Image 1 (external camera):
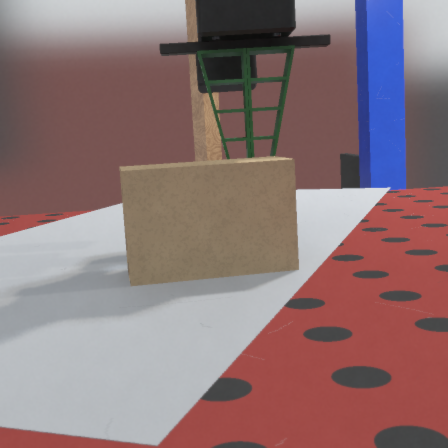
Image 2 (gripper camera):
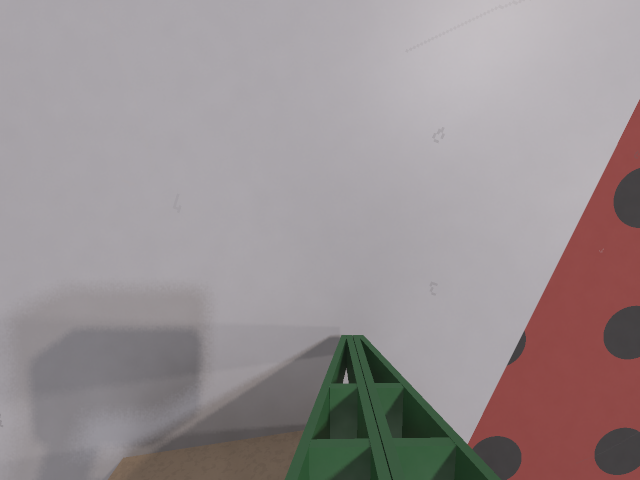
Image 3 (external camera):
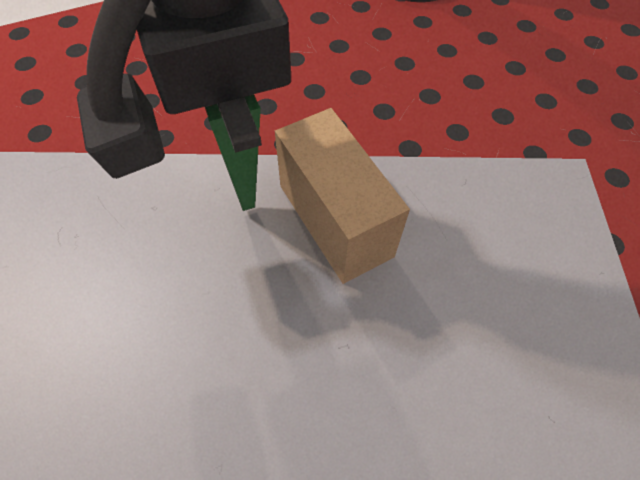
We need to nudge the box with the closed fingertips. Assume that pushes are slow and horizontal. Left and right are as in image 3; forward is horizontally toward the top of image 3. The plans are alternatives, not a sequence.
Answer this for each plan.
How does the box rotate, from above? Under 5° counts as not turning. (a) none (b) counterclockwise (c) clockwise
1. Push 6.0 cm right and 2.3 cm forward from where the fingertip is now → c
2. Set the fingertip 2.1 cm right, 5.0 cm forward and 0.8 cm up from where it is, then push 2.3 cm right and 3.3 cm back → a
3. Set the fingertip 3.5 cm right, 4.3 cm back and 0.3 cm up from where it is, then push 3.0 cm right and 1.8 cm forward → b
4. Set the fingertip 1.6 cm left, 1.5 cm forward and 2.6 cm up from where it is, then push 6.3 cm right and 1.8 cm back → c
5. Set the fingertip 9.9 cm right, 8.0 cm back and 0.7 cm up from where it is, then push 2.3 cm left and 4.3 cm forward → a
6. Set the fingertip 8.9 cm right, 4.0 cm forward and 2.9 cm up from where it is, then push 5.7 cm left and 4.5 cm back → b
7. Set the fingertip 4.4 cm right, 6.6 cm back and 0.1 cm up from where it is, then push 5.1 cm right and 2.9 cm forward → b
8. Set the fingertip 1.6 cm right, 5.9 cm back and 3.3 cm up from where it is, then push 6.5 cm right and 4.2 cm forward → b
